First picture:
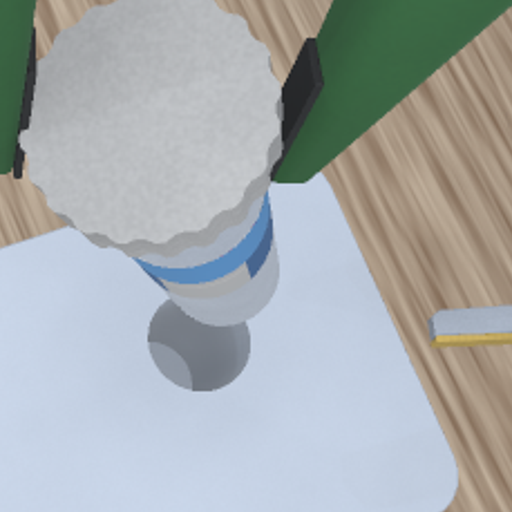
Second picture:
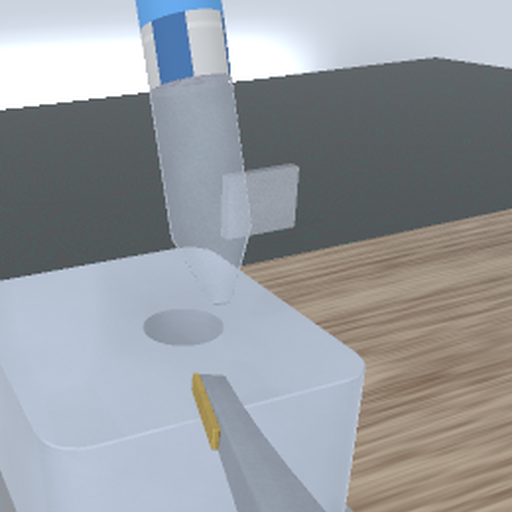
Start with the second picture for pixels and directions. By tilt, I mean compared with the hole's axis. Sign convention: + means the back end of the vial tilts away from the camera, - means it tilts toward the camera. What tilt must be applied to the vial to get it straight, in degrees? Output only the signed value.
-19.9

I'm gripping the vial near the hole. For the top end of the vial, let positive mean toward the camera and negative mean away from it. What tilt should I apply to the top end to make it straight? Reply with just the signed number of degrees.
19.9

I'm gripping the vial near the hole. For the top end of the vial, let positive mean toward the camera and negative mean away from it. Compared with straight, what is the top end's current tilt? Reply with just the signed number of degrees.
-19.9

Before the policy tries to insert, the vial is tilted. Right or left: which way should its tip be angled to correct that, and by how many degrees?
Left, 9.2 degrees

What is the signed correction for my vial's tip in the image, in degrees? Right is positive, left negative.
-9.2°

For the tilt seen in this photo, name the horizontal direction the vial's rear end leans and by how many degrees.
Left, 9.2°

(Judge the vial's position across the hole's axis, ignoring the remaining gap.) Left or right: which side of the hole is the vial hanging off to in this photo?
right

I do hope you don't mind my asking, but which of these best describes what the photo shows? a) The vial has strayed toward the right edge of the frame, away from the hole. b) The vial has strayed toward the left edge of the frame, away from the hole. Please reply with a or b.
a

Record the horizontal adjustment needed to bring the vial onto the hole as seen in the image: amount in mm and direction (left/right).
11.8 mm left

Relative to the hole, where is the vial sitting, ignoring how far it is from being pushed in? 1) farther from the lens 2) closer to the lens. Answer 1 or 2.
2

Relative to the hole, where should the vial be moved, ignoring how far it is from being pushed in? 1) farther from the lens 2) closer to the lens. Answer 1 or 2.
1
